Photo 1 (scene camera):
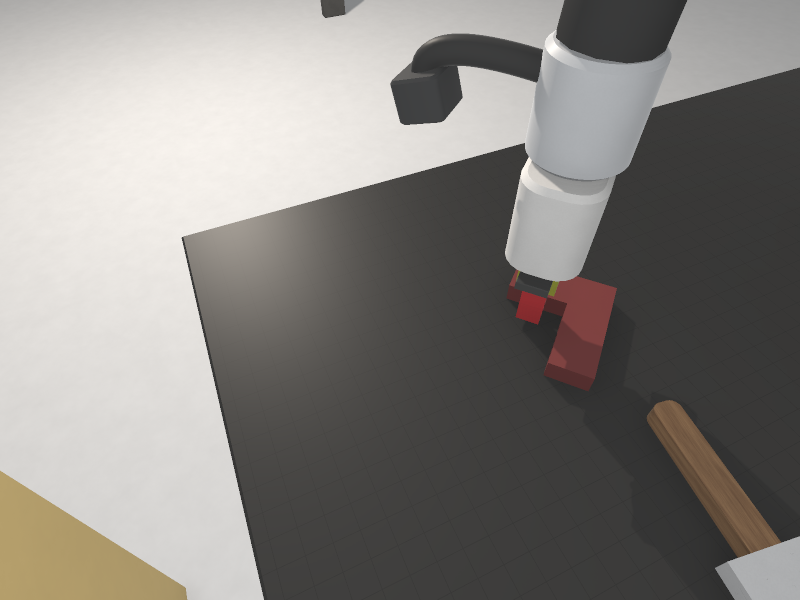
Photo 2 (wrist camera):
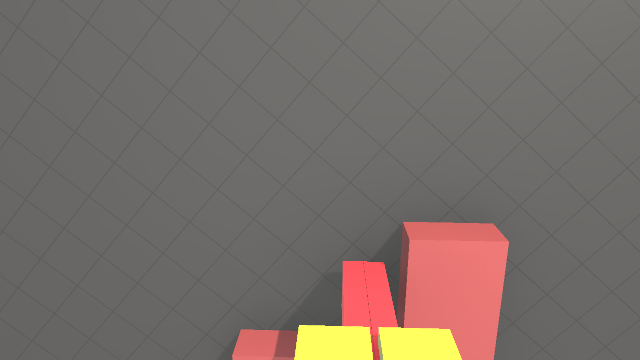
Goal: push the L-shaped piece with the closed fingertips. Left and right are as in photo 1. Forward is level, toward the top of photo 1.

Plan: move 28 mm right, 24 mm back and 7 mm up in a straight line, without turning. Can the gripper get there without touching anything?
No
